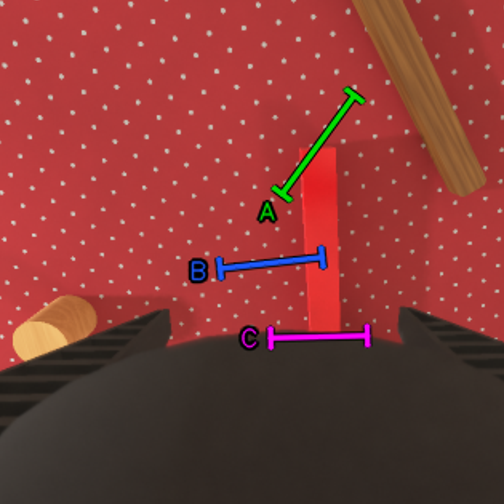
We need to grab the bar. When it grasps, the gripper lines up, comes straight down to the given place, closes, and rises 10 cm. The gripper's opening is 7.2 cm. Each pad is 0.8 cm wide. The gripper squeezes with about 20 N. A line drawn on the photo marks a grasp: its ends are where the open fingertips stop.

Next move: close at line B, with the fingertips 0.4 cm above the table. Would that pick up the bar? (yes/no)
no
